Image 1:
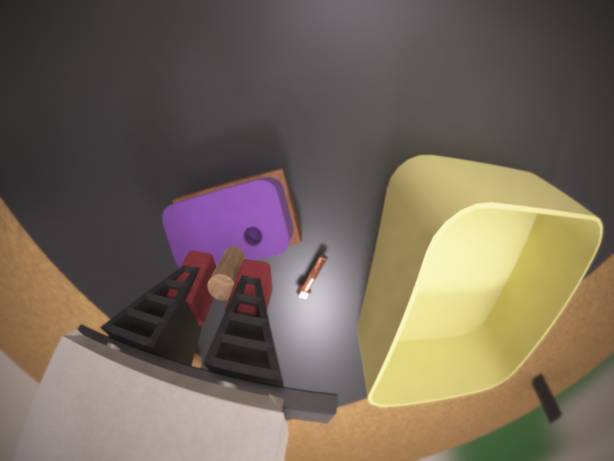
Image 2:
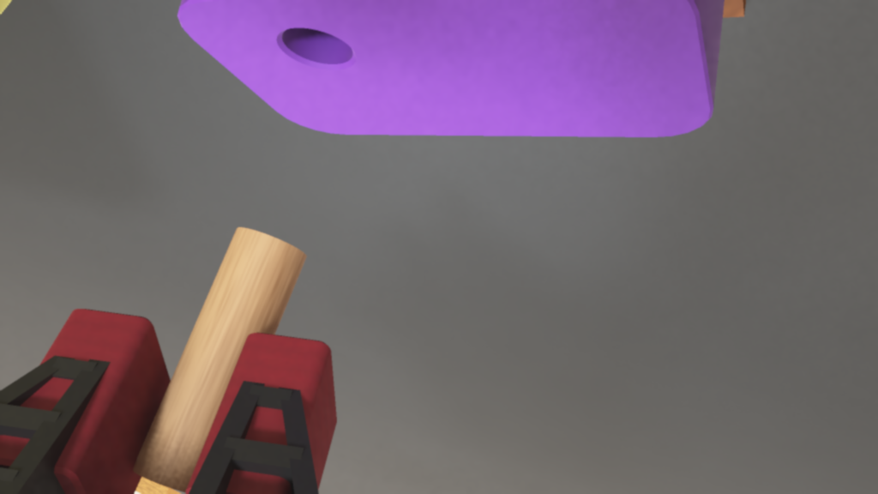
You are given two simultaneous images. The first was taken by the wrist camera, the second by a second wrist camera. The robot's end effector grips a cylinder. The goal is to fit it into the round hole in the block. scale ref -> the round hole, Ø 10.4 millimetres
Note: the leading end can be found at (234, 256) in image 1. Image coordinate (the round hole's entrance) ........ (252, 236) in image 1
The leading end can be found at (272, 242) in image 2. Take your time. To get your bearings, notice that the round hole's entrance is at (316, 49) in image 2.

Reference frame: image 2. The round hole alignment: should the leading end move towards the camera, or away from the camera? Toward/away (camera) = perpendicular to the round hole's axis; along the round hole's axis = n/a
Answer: away
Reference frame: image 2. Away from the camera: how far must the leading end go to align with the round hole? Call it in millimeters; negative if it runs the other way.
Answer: 1.9
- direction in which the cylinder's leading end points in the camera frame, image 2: [0.34, -0.91, 0.22]
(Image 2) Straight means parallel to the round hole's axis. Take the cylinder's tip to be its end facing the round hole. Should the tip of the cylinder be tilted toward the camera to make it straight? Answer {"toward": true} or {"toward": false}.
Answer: {"toward": false}
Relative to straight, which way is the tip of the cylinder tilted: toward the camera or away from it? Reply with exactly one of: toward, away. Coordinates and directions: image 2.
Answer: toward
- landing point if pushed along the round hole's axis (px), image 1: (250, 238)
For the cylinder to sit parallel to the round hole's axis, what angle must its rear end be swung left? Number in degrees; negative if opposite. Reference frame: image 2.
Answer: -9
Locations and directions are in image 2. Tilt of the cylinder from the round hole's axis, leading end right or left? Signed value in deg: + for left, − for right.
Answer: -9
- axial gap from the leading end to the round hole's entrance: 29.8 mm
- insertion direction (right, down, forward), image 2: [0.18, -0.95, 0.27]
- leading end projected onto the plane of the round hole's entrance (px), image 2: (320, 44)
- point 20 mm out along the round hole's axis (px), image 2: (284, 178)
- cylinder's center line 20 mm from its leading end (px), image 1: (227, 273)
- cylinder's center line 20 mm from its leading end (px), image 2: (211, 386)
